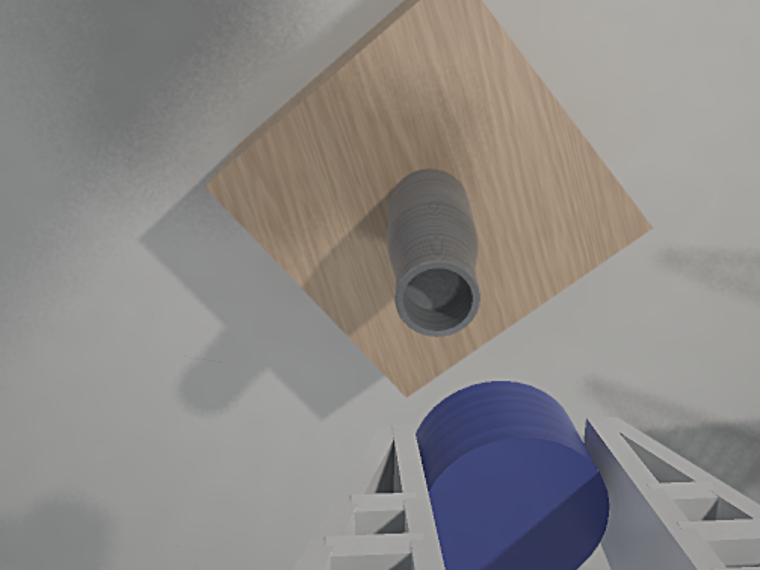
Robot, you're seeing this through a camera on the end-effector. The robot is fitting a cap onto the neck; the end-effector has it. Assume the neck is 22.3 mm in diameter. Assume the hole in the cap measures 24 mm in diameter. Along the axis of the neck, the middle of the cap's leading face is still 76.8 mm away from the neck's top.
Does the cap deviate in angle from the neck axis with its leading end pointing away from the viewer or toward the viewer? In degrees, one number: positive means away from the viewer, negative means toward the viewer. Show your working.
If it were straight, the cap would be seen about 38° from end-on
It's seen about 37° from end-on
Its tail end leans 38 - 37 = 1° toward the viewer, so its leading end points away from the viewer
Answer: 1

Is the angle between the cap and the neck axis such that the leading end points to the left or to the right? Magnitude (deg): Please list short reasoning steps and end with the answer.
Leading end at (493, 453)
10 mm back along its center line: (507, 494)
If it were straight, that would be at (501, 497)
The difference has a component of 6.3 px to the right
At about 6.84 px/mm, that's 6.3 / 6.84 = 0.9 mm
Its tail end leans asin(0.9 / 10) = 5° that way, so its leading end points to the left
Answer: left, 5°

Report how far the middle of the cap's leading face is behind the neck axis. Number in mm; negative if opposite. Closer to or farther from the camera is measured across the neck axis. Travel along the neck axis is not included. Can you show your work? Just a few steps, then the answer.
Leading end at (493, 453), neck at (437, 300)
Gap along the axis ≈ 76.8 mm
Pushed straight on, it lands at (460, 262)
Its miss has a component of 34.9 px toward the viewer
Scale that way ≈ 3.52 px/mm
Offset = 34.9 / 3.52 = 9.9 mm
Answer: -9.9

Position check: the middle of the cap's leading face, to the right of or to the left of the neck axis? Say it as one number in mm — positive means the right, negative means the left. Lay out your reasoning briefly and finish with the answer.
Leading end at (493, 453), neck at (437, 300)
Gap along the axis ≈ 76.8 mm
Pushed straight on, it lands at (460, 262)
Its miss has a component of 27.2 px to the right
Scale that way ≈ 3.89 px/mm
Offset = 27.2 / 3.89 = 7.0 mm
Answer: 7.0
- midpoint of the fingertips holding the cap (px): (497, 457)
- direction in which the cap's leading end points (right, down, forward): [-0.06, -0.33, 0.94]
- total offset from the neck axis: 12.1 mm
